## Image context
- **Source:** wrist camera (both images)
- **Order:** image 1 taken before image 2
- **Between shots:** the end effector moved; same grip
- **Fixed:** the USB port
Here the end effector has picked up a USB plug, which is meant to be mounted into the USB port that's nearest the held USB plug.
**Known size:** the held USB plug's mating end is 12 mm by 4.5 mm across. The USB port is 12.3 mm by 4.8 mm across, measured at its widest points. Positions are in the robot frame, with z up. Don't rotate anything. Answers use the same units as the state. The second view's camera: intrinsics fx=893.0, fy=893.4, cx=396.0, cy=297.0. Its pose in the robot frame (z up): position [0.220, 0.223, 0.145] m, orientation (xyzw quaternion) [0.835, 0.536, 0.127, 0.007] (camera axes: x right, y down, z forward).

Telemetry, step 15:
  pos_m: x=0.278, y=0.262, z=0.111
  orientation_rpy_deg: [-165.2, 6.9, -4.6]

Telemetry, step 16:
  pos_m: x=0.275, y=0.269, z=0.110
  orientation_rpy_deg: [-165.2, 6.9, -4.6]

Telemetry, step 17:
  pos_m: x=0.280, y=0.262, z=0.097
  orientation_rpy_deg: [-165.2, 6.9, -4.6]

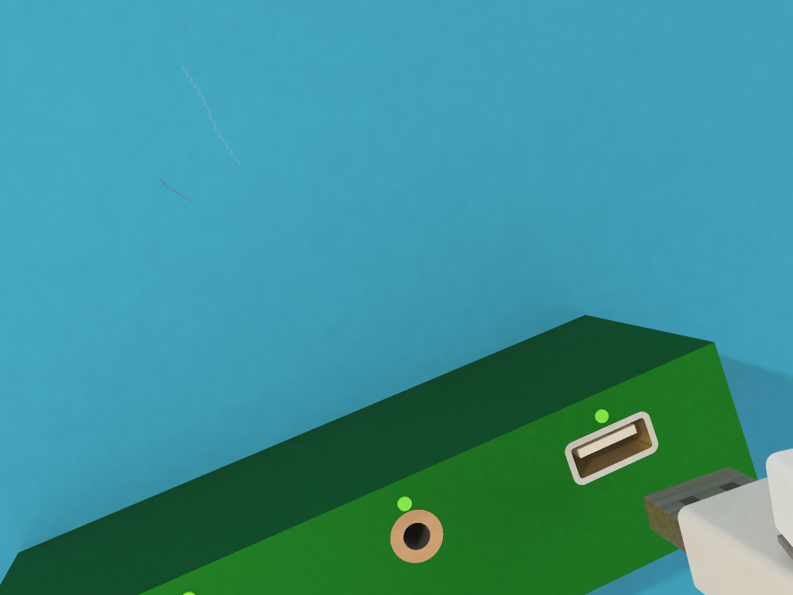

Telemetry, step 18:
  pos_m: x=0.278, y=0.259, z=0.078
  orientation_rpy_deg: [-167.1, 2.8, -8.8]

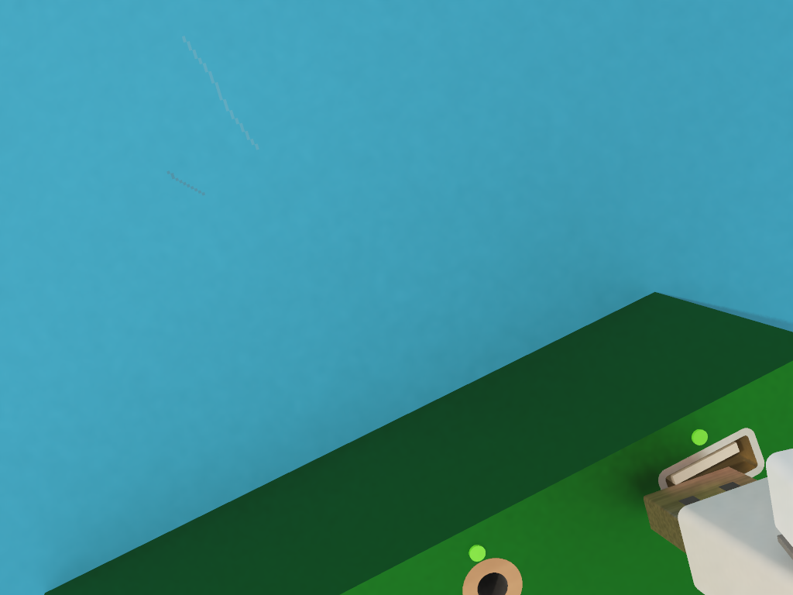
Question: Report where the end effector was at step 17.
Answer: x=0.280, y=0.262, z=0.097
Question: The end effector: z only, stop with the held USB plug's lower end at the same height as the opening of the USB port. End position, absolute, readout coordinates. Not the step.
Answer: x=0.278, y=0.259, z=0.075
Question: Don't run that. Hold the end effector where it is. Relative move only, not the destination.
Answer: x=0.000, y=0.000, z=0.000
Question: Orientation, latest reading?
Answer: [-167.1, 2.8, -8.8]
